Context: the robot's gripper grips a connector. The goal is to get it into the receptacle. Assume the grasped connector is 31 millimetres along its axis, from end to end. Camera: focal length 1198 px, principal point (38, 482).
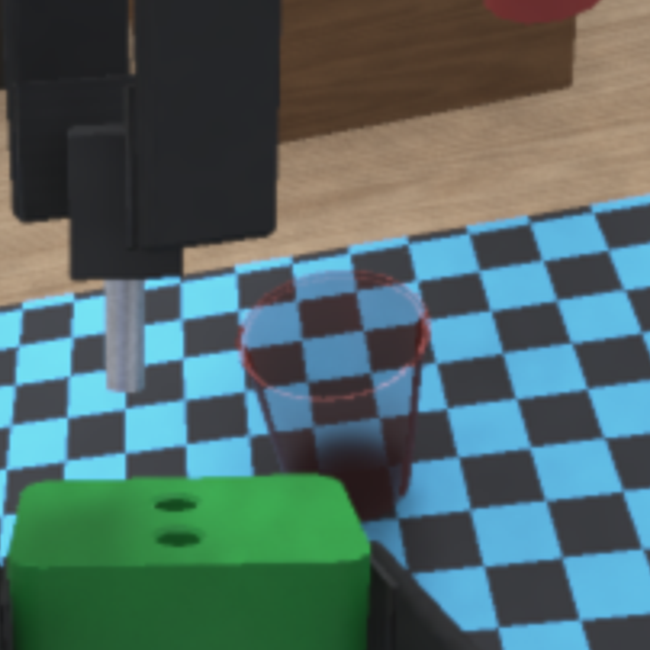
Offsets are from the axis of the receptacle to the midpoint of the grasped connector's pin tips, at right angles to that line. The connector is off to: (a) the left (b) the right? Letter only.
a
